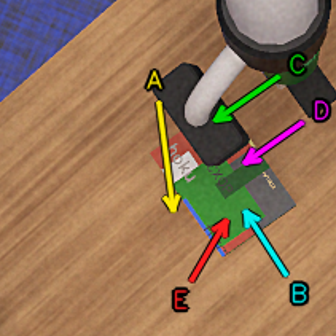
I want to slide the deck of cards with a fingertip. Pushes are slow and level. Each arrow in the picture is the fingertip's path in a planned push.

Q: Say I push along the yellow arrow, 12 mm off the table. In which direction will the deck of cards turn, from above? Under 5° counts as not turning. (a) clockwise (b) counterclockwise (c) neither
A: b
